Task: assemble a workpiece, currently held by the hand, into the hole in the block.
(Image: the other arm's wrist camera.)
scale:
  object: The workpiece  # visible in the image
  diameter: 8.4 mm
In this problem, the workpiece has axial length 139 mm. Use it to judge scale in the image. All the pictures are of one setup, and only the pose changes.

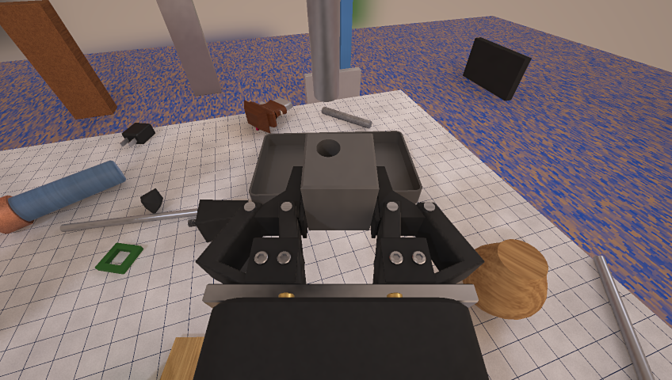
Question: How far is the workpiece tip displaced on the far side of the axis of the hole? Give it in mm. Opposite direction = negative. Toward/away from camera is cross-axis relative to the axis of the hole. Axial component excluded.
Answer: 0
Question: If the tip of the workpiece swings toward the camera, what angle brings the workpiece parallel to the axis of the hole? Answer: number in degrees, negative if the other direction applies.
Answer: 0
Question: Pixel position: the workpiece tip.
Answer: (326, 94)
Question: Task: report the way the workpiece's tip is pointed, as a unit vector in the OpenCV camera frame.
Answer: [0.00, 0.57, 0.82]
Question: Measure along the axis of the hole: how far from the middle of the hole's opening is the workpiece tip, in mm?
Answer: 26 mm

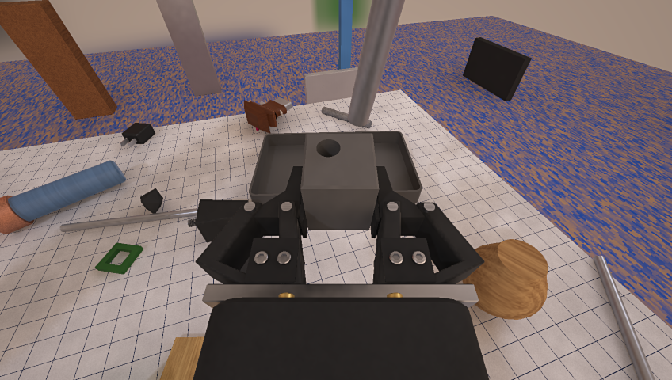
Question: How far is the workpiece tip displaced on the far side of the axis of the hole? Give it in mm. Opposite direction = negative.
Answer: 6
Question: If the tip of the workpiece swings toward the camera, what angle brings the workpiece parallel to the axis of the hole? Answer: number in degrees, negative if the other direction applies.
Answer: 2
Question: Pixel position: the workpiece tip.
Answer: (357, 118)
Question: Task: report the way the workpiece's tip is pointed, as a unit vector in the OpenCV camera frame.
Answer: [-0.13, 0.53, 0.84]
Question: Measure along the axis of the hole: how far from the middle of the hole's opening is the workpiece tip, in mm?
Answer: 10 mm

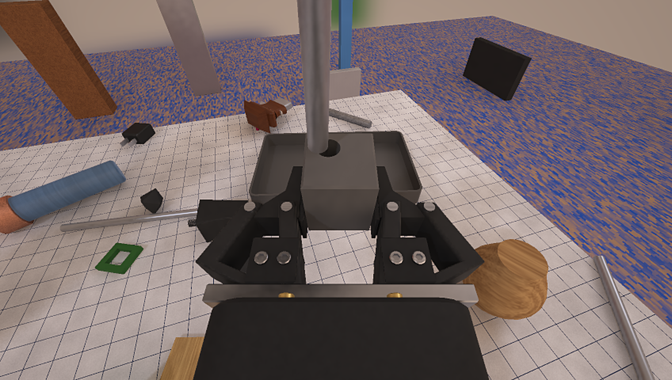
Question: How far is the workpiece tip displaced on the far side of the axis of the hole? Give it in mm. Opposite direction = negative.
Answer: 1
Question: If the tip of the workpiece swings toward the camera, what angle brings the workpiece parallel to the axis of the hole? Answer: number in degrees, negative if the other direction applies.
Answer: 3
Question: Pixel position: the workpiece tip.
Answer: (318, 145)
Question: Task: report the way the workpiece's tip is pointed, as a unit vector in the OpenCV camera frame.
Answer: [-0.04, 0.52, 0.85]
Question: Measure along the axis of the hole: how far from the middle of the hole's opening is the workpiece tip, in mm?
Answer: 0 mm

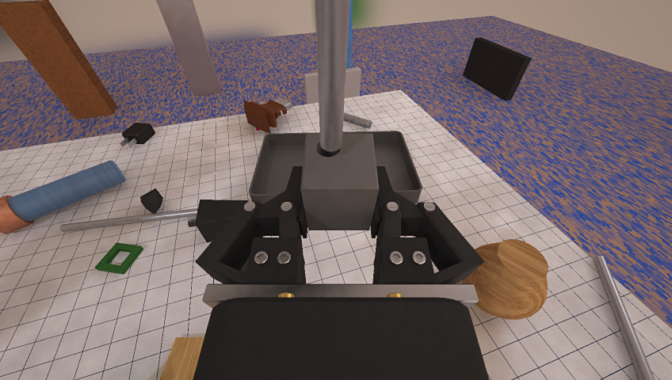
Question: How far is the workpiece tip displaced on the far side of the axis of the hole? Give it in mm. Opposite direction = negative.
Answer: -4
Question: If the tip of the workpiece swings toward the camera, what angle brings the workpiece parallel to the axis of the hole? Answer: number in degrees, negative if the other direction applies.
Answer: -2
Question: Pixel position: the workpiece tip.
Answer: (331, 143)
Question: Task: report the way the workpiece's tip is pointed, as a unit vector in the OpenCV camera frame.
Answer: [-0.02, 0.60, 0.80]
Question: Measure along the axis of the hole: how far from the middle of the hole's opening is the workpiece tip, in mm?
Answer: 7 mm
